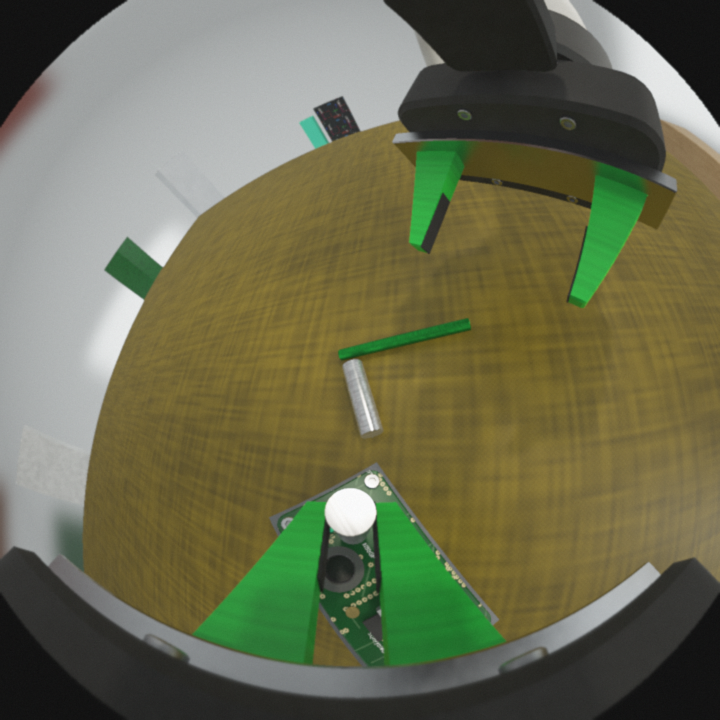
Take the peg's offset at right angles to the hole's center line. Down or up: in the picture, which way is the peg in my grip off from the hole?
up

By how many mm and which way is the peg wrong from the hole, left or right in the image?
5.0 mm right
